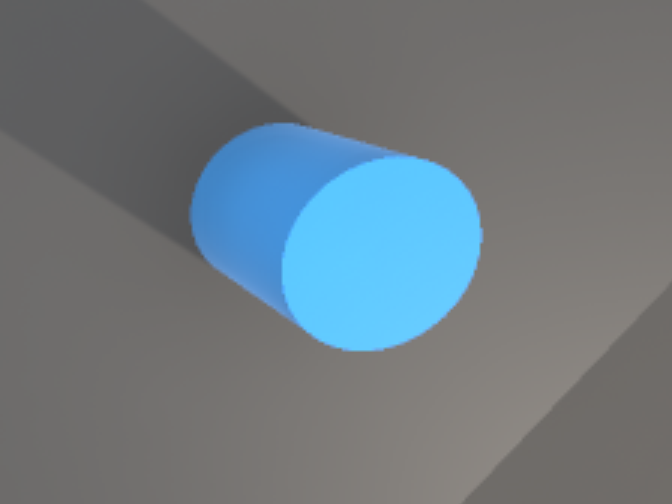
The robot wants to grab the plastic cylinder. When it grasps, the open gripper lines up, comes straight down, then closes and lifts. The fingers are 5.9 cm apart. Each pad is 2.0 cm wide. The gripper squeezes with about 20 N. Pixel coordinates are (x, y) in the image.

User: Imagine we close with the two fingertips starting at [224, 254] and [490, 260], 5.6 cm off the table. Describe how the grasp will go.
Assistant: It's held firmly, and lifts cleanly.
